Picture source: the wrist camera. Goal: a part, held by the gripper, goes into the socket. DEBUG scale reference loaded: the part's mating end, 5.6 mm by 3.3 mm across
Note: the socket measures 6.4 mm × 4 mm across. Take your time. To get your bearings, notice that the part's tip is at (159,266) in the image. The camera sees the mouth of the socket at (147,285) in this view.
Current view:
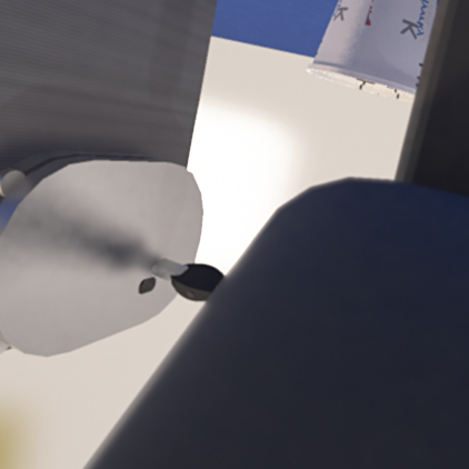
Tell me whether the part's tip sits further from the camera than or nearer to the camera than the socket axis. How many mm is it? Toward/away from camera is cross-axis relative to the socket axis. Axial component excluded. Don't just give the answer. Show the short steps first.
Leading end at (159,266), socket at (147,285)
Gap along the axis ≈ 0.2 mm
Pushed straight in, it lands at (158,266)
Its miss has a component of 2.5 px further from the camera
Scale that way ≈ 2.34 px/mm
Offset = 2.5 / 2.34 = 1.1 mm
Answer: further, 1.1 mm
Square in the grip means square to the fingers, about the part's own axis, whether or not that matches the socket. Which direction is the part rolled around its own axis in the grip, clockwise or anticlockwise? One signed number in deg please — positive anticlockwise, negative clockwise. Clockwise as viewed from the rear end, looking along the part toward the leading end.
21
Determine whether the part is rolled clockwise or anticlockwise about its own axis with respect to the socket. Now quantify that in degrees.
anticlockwise, 22°
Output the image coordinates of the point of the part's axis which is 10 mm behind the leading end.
(192,279)
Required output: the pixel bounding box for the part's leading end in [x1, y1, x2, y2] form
[151, 257, 166, 275]
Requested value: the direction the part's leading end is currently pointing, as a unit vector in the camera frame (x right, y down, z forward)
[-0.91, -0.31, 0.26]
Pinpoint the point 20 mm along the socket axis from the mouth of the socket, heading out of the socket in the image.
(215,312)
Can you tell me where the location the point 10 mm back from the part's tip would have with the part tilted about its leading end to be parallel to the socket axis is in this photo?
(192,279)
